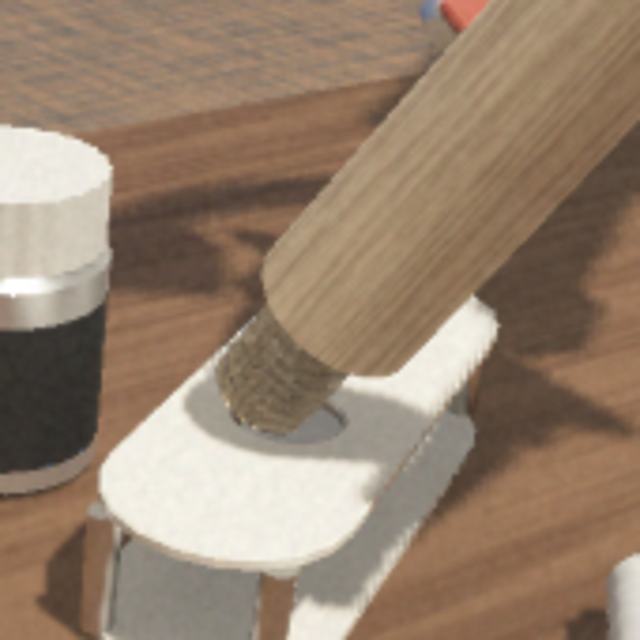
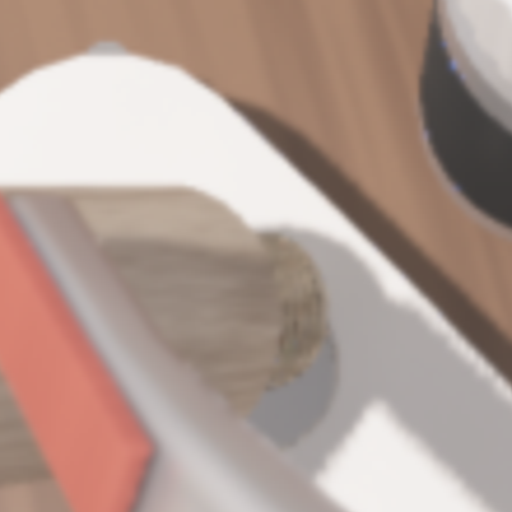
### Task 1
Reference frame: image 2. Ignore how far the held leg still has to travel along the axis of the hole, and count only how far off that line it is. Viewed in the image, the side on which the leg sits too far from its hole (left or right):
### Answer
Right
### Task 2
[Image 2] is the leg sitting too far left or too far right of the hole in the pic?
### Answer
too far right
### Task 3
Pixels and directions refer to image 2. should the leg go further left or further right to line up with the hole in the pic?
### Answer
further left
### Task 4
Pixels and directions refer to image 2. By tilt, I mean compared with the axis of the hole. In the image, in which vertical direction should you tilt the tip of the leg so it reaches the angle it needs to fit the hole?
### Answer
Down
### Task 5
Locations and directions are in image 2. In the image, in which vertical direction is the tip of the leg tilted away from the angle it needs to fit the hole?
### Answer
Up
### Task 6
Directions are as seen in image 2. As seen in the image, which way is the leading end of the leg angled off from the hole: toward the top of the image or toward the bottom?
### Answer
top
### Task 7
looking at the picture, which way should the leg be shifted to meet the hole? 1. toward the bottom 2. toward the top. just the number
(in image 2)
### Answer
1
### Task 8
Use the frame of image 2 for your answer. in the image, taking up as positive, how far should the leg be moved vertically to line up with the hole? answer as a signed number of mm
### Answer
-4.6 mm
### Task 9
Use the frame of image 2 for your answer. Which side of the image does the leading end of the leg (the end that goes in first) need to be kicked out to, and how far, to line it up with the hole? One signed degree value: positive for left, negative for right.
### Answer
30°
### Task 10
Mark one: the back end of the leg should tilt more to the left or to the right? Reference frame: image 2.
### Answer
right
